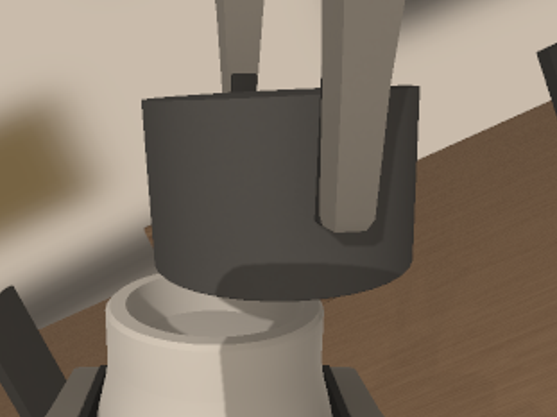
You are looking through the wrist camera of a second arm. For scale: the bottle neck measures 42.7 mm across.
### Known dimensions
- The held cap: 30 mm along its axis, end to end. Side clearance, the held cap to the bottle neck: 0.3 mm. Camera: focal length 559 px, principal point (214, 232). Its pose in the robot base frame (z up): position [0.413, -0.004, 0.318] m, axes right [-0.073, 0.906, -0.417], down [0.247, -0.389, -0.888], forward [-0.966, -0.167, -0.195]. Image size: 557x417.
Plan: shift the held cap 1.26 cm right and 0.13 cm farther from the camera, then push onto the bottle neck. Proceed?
Not yet. That move goes the wrong way. Swing the held cap's rear end 2.9 degrees right, pivoting on its leading end. Shift the held cap 1.26 cm left and 0.13 cm farther from the camera. Then push it straight on.
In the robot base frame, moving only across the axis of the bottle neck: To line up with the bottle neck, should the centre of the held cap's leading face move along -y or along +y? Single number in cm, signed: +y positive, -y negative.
-1.14
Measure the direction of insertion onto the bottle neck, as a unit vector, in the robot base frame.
[0.00, -0.42, -0.91]
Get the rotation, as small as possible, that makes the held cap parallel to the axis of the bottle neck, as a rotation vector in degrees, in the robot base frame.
[-3, -1, 0]
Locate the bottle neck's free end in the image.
(214, 299)
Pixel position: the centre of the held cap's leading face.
(280, 254)
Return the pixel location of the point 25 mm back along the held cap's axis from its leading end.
(277, 121)
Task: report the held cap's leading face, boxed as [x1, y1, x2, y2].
[155, 223, 411, 302]
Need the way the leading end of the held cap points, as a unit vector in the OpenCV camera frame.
[0.05, 0.96, 0.26]
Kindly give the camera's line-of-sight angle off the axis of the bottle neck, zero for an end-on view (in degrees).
68.9 degrees
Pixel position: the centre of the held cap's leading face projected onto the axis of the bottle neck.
(214, 251)
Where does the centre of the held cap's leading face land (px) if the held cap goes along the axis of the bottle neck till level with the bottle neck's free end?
(278, 303)
